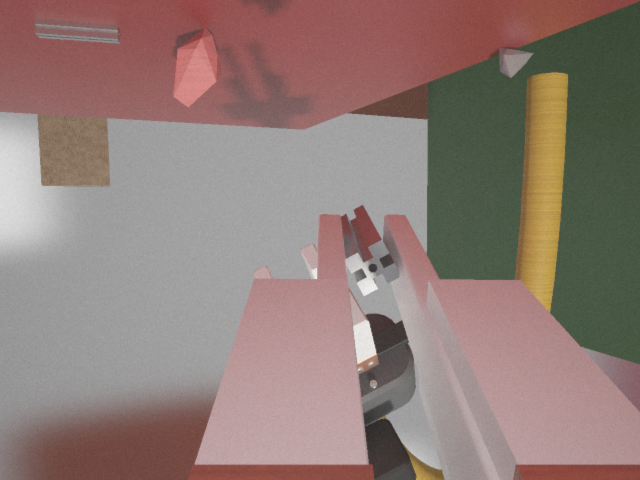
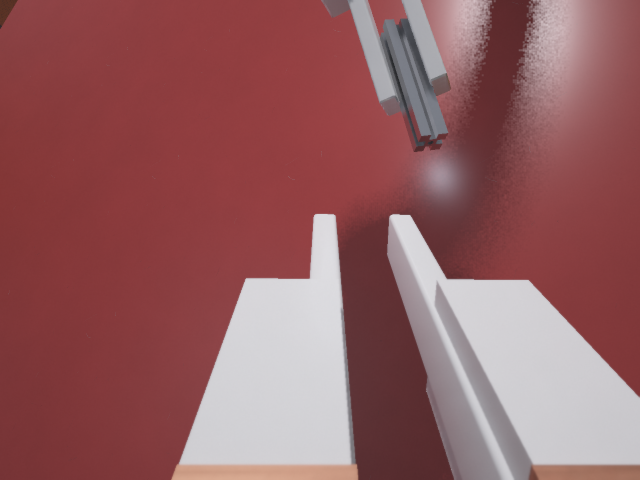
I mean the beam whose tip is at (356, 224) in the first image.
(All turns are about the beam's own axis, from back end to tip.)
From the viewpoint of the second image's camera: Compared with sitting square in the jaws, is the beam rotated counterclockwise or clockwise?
clockwise
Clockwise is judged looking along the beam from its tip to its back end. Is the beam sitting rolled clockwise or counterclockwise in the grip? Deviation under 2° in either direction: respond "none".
clockwise
